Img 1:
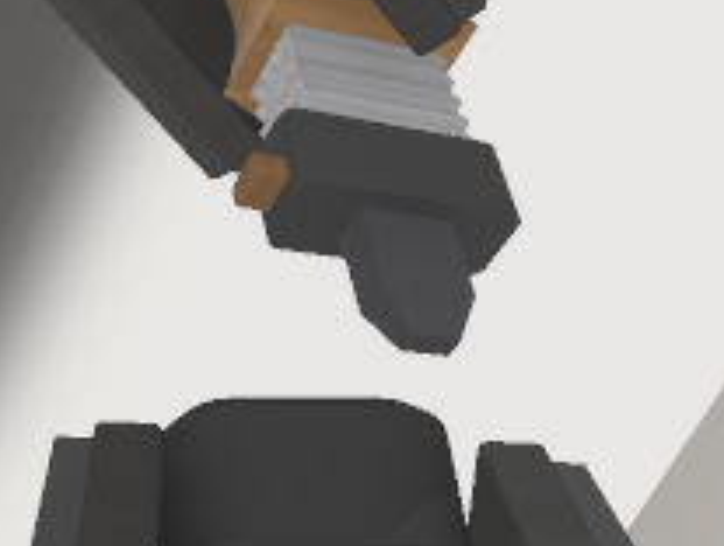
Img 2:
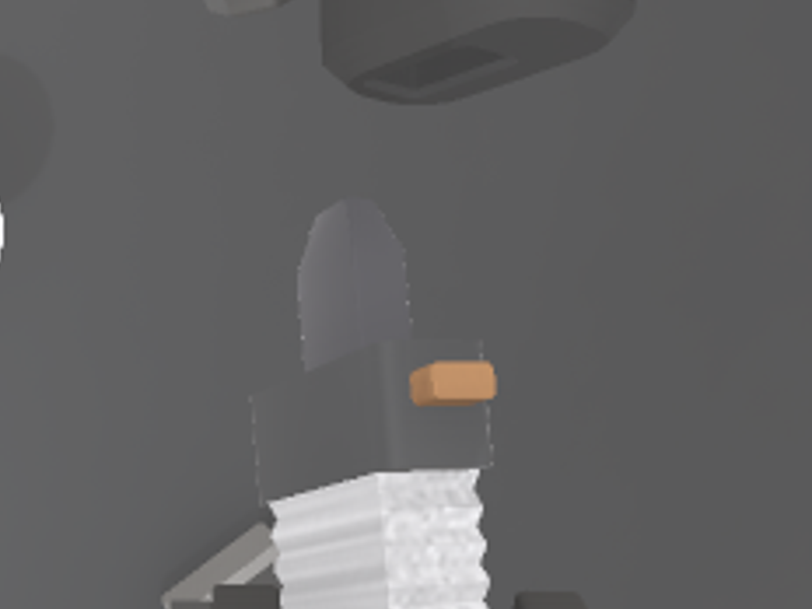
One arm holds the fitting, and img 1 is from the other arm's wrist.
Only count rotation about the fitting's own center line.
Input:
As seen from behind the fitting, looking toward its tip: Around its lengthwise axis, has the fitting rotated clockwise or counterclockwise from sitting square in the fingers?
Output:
clockwise

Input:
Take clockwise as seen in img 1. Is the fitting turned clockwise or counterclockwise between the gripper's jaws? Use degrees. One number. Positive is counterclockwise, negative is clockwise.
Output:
25

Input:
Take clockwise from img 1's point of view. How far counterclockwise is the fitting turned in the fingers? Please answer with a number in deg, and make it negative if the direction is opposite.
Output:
25
